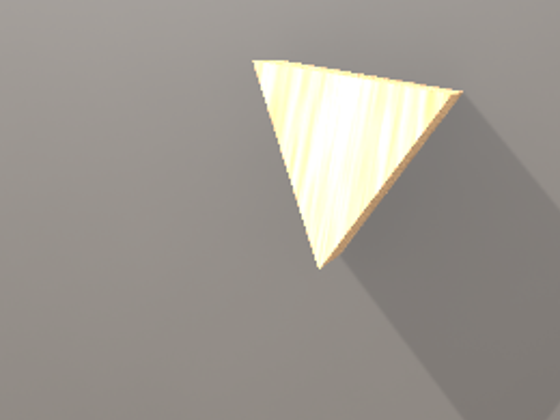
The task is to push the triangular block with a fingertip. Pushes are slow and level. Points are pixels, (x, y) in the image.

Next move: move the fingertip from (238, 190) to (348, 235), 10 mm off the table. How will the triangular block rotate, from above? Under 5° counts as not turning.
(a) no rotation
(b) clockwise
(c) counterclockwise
c
